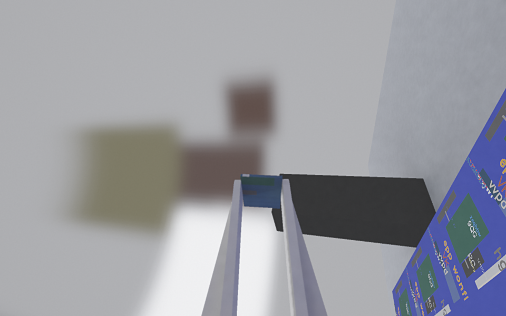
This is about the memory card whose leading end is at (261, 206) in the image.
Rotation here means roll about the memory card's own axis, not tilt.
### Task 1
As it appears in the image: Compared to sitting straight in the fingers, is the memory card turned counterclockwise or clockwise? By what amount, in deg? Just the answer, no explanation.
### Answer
4° clockwise

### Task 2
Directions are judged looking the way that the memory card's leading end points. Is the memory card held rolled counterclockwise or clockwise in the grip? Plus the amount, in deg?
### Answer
4° clockwise
